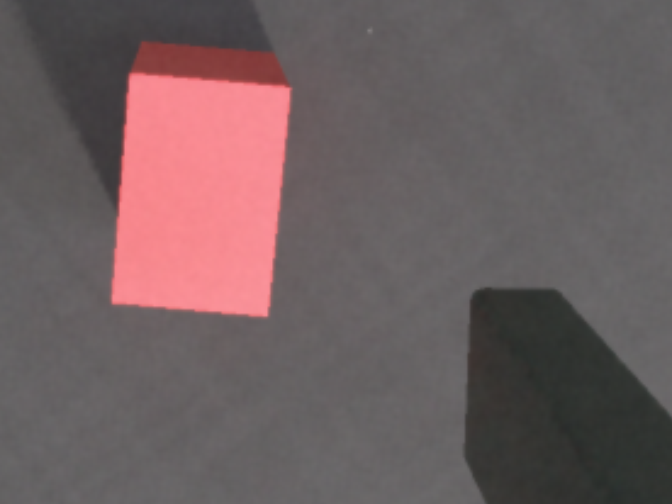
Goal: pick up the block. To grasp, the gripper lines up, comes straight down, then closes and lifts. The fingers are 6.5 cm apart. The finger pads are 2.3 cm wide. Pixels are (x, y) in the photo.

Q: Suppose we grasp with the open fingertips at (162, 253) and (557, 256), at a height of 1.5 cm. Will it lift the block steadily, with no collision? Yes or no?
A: No
